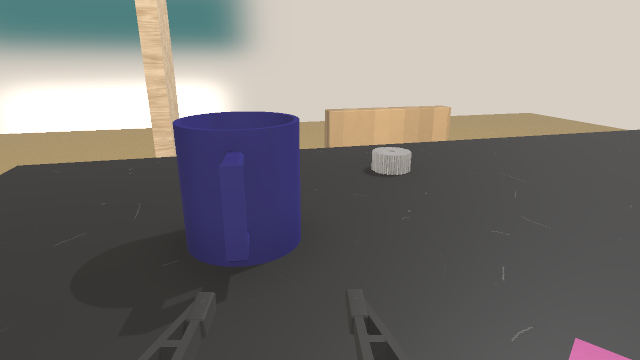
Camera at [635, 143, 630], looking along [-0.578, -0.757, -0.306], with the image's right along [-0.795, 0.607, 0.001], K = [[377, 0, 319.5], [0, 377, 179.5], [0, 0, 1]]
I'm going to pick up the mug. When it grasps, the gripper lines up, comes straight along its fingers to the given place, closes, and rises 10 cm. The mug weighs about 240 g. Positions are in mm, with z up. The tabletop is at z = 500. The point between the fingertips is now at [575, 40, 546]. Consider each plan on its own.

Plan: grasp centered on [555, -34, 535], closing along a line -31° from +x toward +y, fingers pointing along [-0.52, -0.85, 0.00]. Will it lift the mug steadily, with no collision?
No

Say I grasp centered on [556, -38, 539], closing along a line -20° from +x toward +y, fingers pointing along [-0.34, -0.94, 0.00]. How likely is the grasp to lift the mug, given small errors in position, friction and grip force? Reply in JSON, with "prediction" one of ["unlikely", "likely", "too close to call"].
{"prediction": "too close to call"}

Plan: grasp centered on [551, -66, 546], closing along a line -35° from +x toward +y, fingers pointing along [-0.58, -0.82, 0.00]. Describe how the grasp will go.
It's held firmly, and lifts cleanly.

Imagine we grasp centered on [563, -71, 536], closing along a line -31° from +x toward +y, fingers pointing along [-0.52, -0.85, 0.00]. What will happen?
A finger hits the mug on the way in.

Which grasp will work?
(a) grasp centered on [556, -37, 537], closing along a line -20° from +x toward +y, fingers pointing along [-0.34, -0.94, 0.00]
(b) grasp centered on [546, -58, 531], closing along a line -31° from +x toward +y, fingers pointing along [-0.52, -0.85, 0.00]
(b)
